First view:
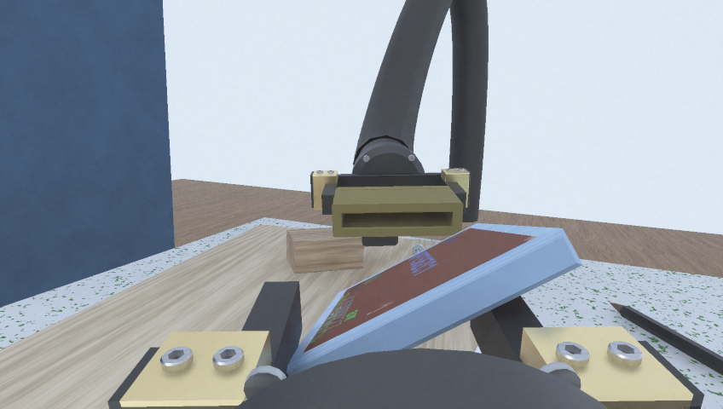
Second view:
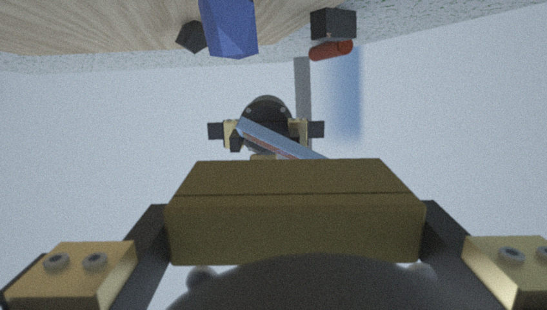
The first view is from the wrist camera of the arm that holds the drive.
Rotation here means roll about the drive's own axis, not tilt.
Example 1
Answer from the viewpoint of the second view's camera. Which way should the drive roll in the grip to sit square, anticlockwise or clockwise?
anticlockwise
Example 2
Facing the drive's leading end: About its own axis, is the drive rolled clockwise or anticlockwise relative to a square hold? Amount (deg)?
clockwise, 26°
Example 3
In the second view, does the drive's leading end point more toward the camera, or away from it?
toward
